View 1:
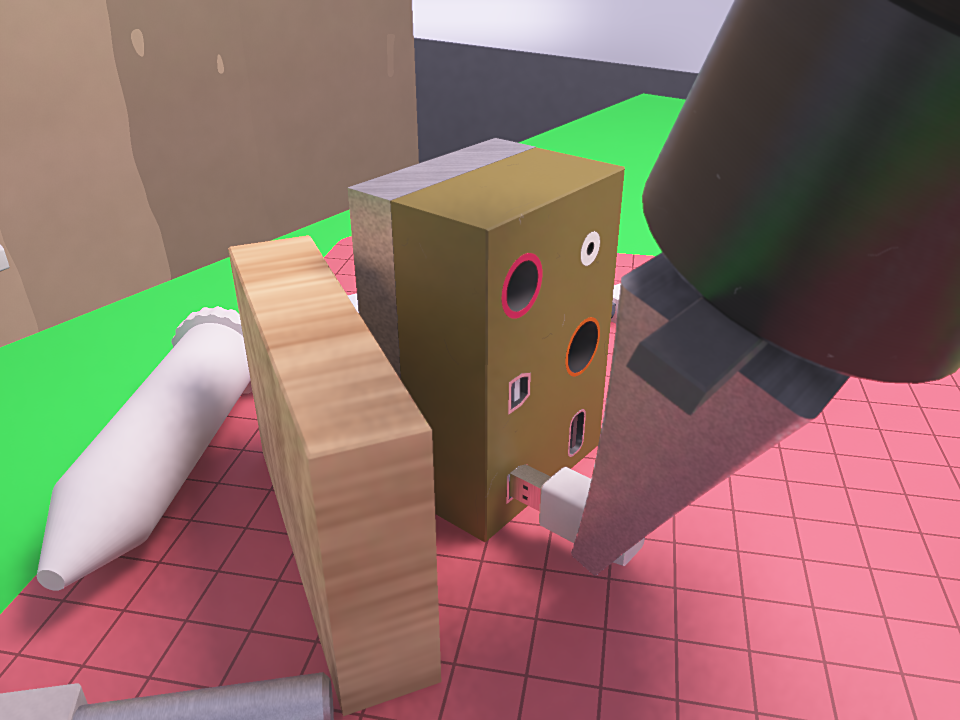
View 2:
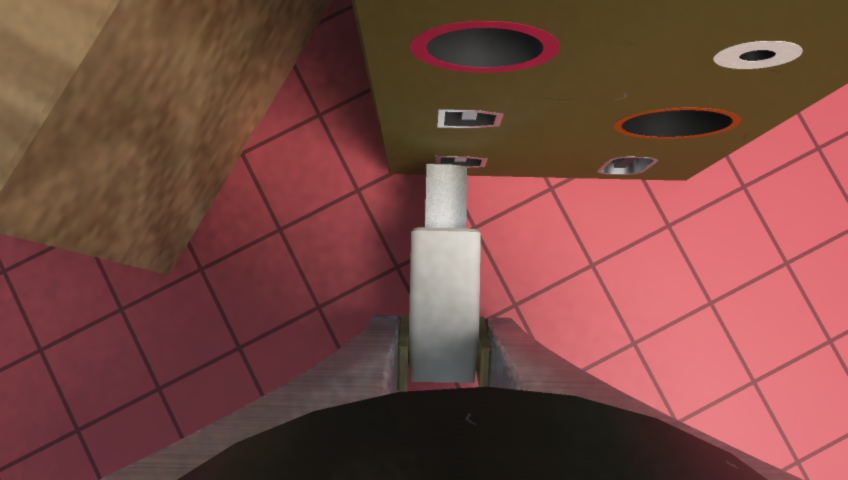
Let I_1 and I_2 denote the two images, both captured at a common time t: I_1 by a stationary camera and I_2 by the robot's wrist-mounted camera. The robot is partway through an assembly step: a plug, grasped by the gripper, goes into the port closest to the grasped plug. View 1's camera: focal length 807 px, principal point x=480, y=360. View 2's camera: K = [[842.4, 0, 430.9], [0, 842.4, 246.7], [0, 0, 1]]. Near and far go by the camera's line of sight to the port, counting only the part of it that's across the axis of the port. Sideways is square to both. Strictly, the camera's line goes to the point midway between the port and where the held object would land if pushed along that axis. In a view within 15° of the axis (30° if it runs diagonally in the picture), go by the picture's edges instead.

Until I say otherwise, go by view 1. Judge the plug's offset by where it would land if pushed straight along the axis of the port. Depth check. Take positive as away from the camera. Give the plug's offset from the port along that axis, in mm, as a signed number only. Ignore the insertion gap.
-4.9
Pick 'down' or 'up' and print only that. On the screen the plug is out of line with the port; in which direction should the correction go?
down
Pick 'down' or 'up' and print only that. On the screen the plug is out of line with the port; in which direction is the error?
up
